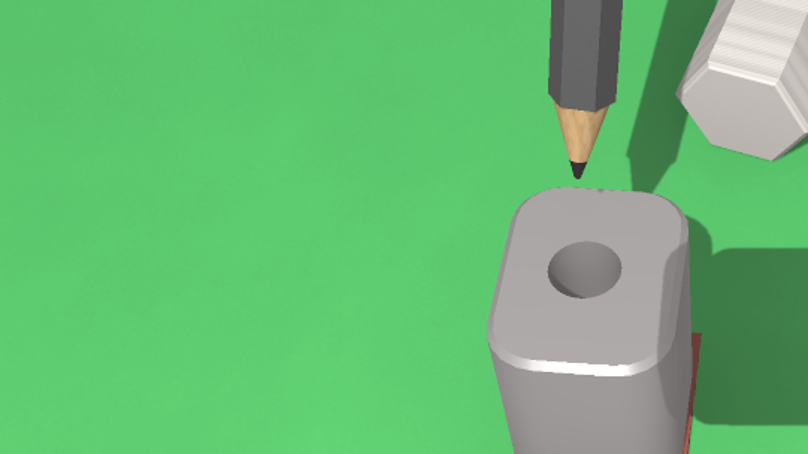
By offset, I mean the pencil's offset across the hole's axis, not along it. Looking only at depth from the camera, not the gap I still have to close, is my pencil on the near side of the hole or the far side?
It's on the far side.
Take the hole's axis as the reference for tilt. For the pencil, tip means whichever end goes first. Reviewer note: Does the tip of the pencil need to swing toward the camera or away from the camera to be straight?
The tip needs to swing 17.6° away from the camera.
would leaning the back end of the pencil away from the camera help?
no
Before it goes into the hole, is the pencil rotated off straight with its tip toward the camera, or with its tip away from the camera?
It's rotated with its tip toward the camera.
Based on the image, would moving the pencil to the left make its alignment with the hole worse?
No
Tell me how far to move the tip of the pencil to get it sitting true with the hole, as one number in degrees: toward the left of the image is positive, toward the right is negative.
-9.1°
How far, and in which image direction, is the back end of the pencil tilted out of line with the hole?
9.1° to the right
